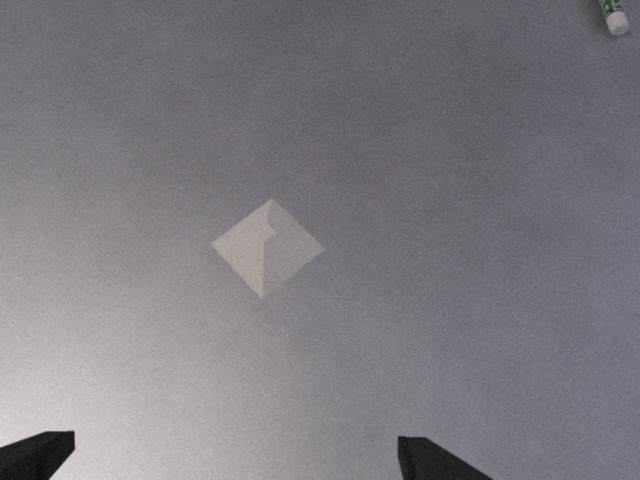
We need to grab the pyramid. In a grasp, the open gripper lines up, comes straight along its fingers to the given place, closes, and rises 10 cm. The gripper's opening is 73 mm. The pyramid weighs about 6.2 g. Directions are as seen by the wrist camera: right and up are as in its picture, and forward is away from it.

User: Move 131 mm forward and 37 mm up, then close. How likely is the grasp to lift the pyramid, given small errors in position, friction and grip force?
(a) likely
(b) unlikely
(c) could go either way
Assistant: b
